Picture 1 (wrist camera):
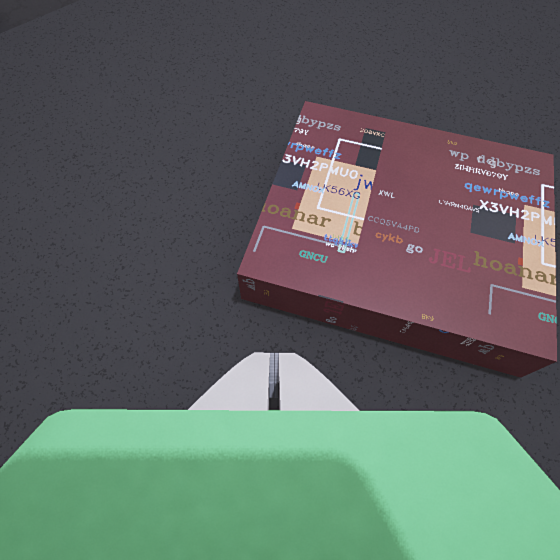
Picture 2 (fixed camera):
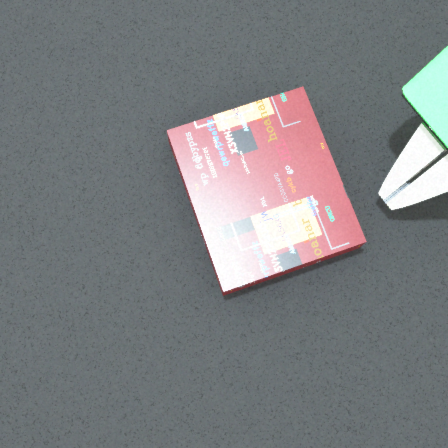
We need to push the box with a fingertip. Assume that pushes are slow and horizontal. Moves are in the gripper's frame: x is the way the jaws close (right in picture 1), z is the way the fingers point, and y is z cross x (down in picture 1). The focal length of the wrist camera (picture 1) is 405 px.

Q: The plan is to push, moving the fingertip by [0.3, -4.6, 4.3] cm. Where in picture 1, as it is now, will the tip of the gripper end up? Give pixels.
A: [281, 223]

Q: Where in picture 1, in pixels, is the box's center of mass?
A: [401, 224]

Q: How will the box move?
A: It slides, and turns clockwise by about 20° (seen from above).
